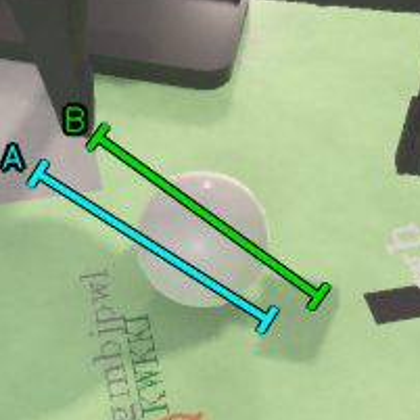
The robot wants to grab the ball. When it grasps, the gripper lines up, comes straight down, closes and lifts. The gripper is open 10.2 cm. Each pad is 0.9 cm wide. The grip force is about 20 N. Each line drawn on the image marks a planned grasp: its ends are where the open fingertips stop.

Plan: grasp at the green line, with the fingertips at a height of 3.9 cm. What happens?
It slips out of the fingers as they lift.
